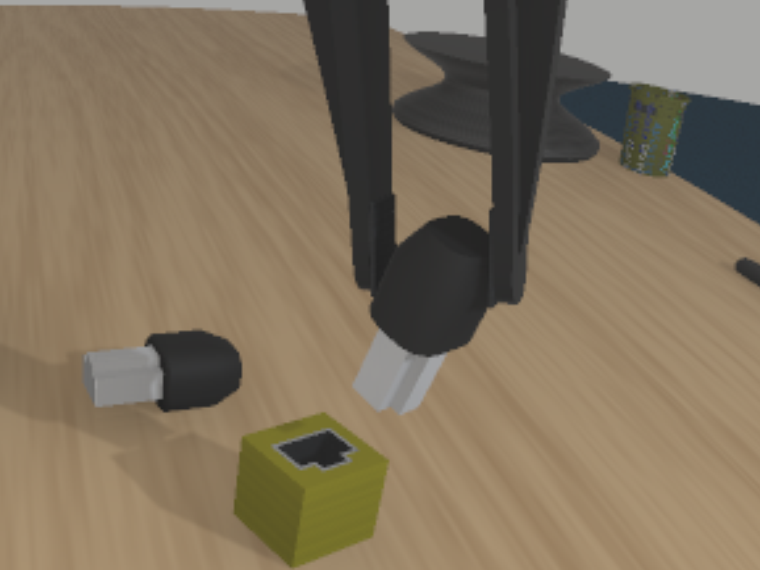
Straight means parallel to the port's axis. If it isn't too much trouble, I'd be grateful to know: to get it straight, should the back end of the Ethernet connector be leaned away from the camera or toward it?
Away

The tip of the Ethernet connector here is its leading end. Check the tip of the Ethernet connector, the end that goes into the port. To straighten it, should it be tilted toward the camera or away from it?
Toward the camera

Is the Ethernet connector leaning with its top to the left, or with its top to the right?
Top to the right

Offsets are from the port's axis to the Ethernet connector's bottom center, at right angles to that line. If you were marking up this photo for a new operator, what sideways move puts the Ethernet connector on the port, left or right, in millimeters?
Left, 10.6 mm
